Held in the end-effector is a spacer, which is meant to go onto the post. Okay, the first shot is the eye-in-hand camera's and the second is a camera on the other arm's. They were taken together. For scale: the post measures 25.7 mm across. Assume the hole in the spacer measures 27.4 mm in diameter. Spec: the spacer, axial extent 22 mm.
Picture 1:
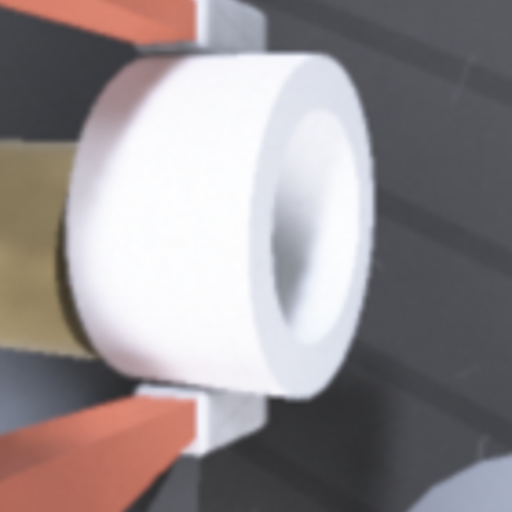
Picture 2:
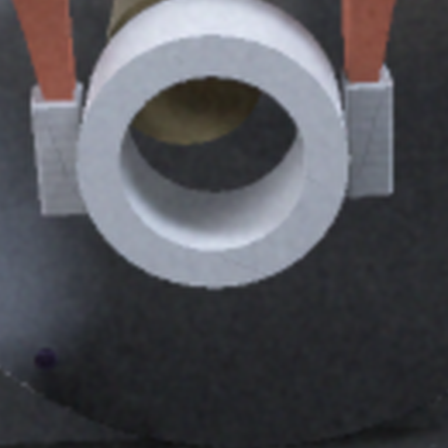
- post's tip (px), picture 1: [117, 251]
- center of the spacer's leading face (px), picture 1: [156, 217]
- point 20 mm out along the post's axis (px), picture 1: [270, 263]
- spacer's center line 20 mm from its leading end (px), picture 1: [304, 225]
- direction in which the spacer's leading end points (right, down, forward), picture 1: [-0.91, -0.05, 0.41]
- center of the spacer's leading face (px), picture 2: [213, 112]
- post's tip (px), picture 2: [184, 67]
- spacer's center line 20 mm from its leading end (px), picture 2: [213, 160]
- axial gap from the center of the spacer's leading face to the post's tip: 0.9 mm
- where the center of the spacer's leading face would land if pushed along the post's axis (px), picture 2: [213, 110]
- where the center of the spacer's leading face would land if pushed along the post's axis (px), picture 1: [149, 216]
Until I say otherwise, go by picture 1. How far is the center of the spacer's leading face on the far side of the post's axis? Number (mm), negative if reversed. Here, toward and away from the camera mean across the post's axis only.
7.1
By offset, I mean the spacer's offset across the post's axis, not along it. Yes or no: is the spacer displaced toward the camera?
No
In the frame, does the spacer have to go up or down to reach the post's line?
It has to go down in the frame.
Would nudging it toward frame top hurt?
Yes
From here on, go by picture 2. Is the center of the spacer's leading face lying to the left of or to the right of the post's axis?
right
